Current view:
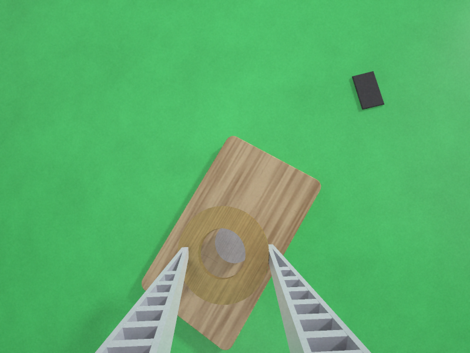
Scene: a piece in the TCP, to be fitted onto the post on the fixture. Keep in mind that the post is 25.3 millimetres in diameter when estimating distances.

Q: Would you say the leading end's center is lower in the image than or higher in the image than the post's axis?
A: Lower
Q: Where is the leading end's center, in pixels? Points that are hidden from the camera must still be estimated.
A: (223, 252)
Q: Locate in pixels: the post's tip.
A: (234, 242)
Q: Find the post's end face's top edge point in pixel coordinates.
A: (234, 222)
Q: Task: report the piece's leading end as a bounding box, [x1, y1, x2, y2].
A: [180, 206, 268, 302]
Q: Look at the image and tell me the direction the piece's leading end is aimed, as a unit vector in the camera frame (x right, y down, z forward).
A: [0.20, 0.20, 0.96]
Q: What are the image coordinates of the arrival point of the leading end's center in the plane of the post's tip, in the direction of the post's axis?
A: (230, 247)
